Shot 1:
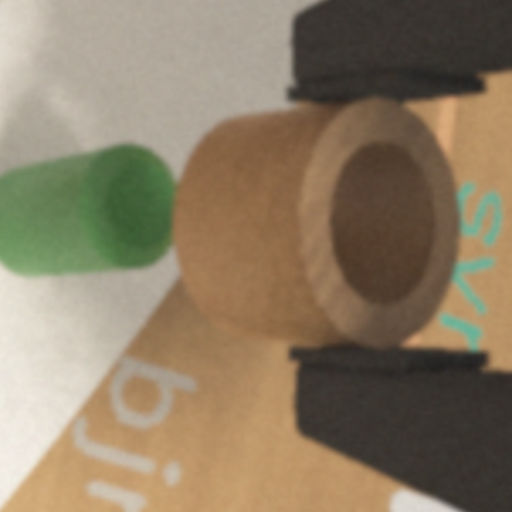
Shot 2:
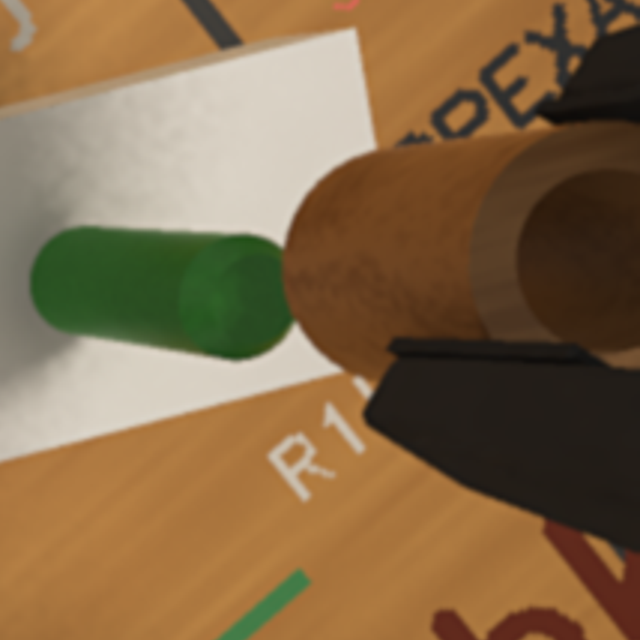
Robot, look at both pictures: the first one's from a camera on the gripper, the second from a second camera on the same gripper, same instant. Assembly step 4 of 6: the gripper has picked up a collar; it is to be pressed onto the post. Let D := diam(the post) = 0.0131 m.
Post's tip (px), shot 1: (141, 204)
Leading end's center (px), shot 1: (253, 226)
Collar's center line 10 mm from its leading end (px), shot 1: (320, 224)
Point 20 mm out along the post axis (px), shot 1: (248, 188)
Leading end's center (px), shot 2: (397, 266)
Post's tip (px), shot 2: (256, 299)
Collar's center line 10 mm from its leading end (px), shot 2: (501, 263)
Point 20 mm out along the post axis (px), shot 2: (439, 319)
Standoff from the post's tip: 16 mm
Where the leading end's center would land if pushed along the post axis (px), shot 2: (251, 256)
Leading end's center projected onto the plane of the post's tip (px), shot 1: (166, 236)
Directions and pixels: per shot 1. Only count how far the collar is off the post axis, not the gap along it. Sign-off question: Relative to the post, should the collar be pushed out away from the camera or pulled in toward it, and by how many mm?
In toward the camera, 3 mm
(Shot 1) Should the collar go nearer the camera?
Yes
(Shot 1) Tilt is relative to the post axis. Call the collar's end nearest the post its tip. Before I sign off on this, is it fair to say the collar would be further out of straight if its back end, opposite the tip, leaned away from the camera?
Yes
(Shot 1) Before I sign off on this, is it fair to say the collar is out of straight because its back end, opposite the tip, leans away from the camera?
Yes
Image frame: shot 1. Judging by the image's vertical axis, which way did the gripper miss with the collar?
Down
